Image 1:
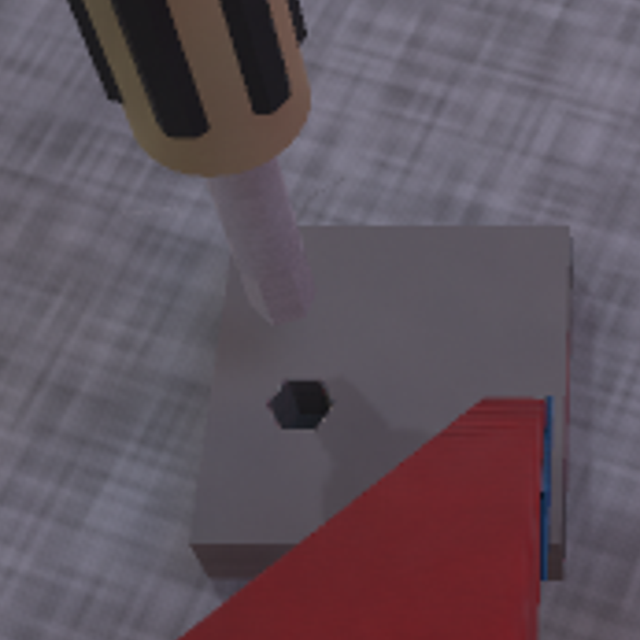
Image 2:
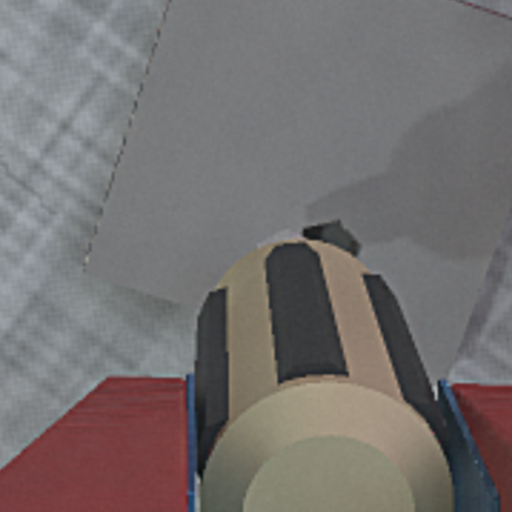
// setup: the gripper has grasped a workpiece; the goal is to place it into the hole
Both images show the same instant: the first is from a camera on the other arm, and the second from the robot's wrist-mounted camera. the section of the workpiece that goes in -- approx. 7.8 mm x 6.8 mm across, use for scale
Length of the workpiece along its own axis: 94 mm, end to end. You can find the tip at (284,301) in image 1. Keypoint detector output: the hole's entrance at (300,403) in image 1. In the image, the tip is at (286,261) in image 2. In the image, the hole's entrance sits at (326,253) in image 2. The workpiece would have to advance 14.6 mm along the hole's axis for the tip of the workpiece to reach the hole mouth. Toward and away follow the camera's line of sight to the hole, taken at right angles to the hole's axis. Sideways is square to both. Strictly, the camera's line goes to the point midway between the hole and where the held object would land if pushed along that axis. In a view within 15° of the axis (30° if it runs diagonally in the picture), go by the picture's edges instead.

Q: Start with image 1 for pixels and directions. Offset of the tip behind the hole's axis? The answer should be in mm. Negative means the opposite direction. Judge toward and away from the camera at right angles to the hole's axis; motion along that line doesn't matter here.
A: 5.3
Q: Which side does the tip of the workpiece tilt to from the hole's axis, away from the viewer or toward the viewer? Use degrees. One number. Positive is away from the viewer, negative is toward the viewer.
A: -1
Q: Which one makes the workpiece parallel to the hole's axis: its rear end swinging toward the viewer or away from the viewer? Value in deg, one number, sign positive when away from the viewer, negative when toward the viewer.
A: -1
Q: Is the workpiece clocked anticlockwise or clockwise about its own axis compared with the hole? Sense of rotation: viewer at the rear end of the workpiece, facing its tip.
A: Anticlockwise
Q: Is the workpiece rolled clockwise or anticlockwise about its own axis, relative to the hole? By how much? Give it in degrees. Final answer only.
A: Anticlockwise, 17 deg
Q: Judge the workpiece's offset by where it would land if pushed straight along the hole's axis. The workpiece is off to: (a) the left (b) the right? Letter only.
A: b
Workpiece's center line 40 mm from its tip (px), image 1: (211,76)
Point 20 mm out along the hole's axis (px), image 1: (269,318)
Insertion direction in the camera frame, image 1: [0.00, 0.48, 0.87]
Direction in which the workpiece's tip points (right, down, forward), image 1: [0.00, 0.50, 0.87]
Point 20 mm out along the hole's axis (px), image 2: (338,288)
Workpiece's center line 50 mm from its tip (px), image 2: (303,366)
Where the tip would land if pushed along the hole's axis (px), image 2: (280,237)
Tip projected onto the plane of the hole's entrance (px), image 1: (306,363)
